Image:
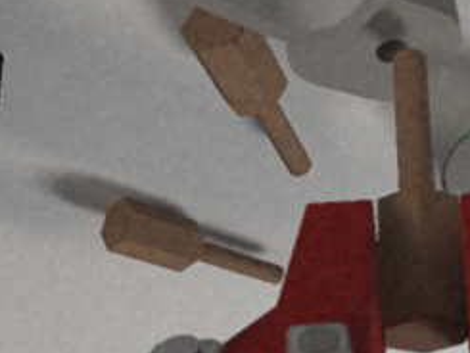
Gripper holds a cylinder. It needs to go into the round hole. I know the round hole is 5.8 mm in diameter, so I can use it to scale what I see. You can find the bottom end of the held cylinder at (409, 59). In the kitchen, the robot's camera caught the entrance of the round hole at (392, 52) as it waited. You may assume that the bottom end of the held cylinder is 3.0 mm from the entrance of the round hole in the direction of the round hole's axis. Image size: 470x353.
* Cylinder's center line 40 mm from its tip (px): (422, 277)
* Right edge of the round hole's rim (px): (410, 49)
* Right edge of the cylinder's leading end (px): (426, 58)
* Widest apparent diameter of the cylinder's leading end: 34 px
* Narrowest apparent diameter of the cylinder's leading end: 22 px
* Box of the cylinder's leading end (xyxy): [392, 48, 426, 70]
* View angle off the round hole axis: 49.3°
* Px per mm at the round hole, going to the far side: 4.0
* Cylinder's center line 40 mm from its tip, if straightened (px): (441, 276)
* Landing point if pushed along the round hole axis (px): (407, 45)
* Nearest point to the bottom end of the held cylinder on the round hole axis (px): (394, 66)
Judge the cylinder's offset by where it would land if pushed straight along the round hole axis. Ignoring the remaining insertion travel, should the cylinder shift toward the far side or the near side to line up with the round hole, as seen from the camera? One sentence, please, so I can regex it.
It should shift toward the far side.
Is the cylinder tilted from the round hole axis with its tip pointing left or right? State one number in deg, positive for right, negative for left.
4.1
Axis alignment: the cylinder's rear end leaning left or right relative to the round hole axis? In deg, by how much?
Left, 4.1°
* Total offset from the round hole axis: 0.003 m
